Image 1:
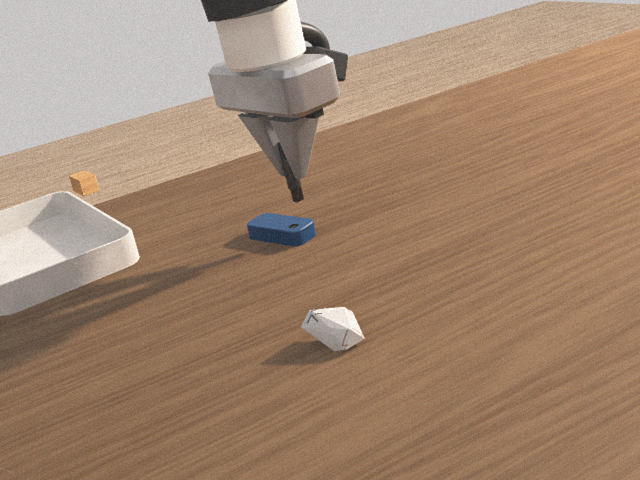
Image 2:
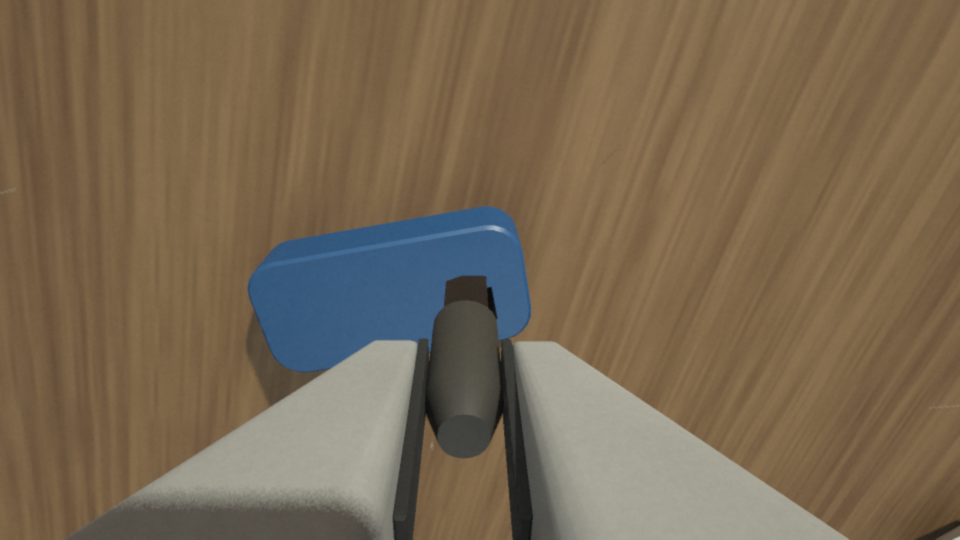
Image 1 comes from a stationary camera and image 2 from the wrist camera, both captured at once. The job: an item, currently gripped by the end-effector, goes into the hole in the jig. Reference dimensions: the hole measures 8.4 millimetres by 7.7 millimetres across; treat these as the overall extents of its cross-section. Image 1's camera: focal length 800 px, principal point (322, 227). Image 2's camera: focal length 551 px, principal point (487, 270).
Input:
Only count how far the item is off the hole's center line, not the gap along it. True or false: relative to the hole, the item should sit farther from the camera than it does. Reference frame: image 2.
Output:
True
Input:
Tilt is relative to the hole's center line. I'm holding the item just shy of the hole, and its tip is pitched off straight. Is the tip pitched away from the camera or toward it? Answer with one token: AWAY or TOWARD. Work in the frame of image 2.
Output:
TOWARD
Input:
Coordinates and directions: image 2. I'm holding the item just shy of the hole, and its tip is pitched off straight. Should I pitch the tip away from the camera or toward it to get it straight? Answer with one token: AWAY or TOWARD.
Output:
AWAY
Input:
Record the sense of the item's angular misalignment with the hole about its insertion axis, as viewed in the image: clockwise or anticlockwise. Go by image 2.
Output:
clockwise
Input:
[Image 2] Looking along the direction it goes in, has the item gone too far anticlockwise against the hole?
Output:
No
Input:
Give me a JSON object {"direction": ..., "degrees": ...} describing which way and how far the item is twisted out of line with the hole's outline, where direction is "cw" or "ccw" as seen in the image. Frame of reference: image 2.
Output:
{"direction": "cw", "degrees": 11}
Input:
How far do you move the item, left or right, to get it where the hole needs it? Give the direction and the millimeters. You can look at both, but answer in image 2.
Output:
2.4 mm right
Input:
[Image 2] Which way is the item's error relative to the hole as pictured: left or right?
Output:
Left
